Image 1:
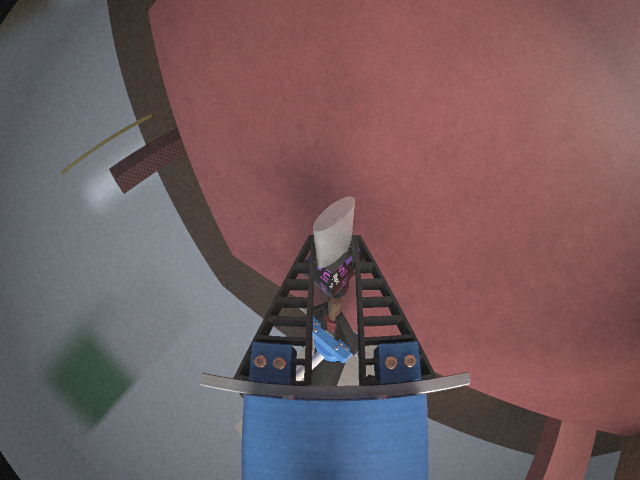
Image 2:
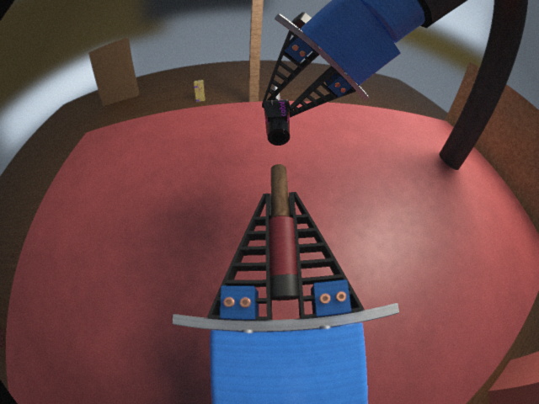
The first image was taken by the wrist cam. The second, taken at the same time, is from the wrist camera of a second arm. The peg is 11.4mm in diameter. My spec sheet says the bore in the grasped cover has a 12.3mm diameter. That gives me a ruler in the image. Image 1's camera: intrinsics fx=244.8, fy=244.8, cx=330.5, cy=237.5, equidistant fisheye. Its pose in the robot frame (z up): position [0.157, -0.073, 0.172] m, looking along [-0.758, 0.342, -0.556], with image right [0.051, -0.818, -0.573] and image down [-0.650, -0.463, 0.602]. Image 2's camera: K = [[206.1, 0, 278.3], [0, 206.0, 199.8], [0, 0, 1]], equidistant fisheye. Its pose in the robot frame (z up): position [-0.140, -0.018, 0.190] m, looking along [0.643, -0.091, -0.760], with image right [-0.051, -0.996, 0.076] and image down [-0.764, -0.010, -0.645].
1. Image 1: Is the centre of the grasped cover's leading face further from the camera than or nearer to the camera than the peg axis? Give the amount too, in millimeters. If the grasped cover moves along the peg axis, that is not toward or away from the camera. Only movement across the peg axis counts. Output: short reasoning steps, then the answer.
Image 1: leading end at (335, 285), peg at (334, 299)
Image 2: leading end at (278, 137), peg at (278, 167)
Let g be the gap along the axis, d the offset away from image 1's camera, and s the offset to the right in image 1
s ≈ 0.1 mm
In image 1 it looks 9.7 mm out along the axis: 0.36 g + 0.93 d = 9.7
In image 2 it looks 25.4 mm out along the axis: 0.73 g - 0.52 d - 0.44 s = 25.4
Solving: g = 33.1 mm, d = -2.4 mm
So: nearer, 2.4 mm
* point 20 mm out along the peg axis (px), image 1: (334, 290)
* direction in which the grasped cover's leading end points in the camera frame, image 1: [0.02, 0.58, 0.81]
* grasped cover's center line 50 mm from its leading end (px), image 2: (276, 107)
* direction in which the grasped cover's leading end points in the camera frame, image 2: [0.05, 0.83, -0.55]
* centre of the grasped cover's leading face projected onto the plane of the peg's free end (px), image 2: (280, 165)
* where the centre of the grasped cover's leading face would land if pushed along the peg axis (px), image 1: (334, 302)

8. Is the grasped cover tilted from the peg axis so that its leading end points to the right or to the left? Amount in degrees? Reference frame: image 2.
0°
